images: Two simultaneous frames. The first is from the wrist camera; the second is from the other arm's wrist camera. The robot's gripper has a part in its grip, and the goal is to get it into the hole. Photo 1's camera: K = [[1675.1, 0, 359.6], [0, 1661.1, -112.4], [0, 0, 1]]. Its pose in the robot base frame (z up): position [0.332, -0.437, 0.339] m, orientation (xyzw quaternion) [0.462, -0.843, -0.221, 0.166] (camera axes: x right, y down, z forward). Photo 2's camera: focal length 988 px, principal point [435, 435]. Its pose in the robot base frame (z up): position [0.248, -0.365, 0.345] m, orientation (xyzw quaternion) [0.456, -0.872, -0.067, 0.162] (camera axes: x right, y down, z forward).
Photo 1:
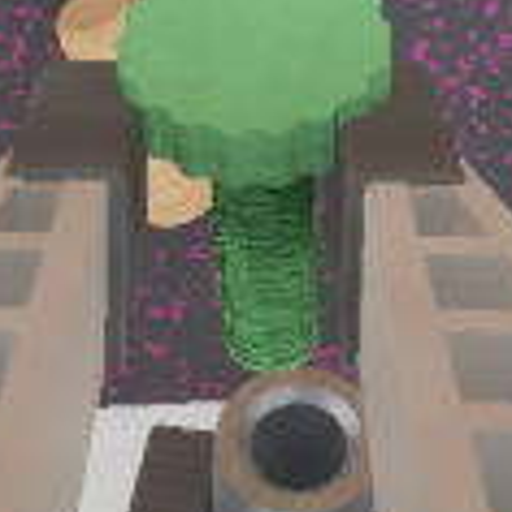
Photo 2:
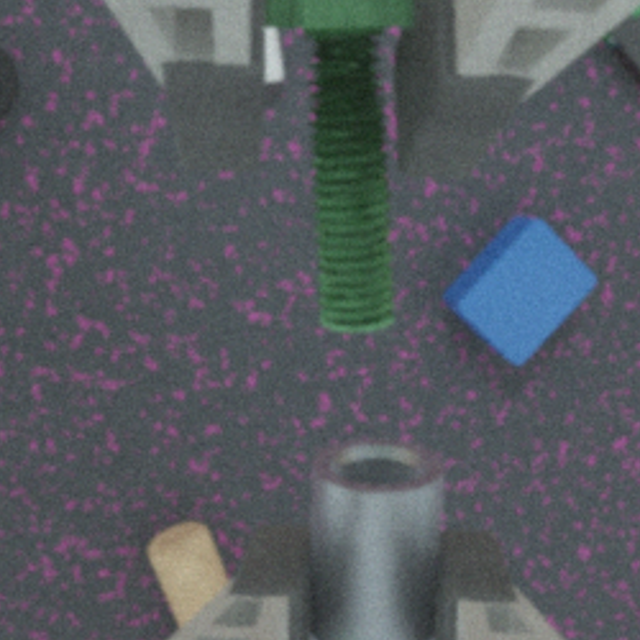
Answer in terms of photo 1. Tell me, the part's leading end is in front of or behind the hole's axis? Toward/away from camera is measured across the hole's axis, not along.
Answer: in front

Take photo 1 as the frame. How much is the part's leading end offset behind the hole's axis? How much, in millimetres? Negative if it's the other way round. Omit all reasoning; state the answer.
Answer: -2.1

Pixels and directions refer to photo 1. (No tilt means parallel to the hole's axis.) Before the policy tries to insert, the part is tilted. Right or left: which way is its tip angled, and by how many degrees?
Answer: Right, 4 degrees

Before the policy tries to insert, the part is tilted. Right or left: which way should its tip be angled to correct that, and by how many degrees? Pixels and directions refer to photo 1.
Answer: Left, 4 degrees

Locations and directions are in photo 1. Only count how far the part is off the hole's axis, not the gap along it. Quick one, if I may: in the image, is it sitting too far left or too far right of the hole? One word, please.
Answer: left

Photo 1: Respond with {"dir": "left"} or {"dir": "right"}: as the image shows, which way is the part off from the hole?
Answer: {"dir": "left"}
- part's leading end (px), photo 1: [271, 334]
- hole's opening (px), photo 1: [299, 437]
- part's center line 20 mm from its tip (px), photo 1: [264, 206]
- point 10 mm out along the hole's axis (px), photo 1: [303, 385]
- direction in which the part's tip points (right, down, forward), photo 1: [0.00, 0.79, 0.62]
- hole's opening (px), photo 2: [378, 464]
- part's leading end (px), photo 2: [357, 322]
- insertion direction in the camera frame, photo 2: [-0.05, 0.92, 0.38]
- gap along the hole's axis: 21.5 mm
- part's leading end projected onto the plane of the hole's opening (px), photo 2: [354, 470]
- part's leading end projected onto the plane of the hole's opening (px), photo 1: [265, 452]
